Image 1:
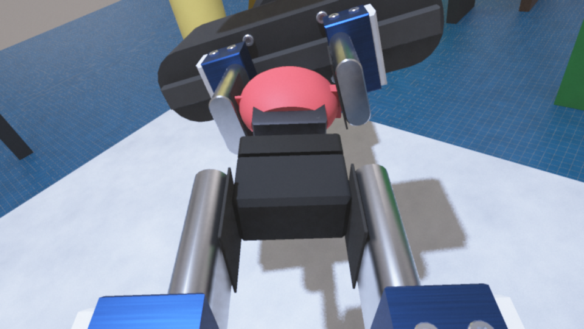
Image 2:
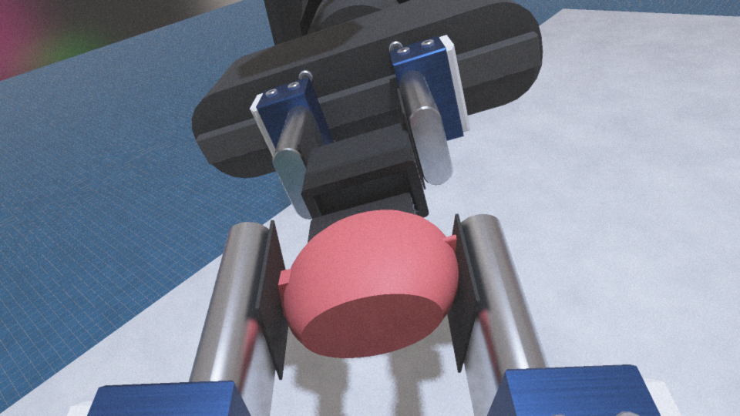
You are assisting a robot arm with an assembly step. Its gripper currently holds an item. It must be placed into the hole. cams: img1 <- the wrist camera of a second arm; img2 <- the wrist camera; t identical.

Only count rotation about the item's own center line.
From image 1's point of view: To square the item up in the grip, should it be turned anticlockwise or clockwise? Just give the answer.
Anticlockwise

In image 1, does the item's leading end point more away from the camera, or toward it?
Toward

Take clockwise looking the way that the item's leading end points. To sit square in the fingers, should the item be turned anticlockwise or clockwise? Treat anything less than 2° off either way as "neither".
Clockwise
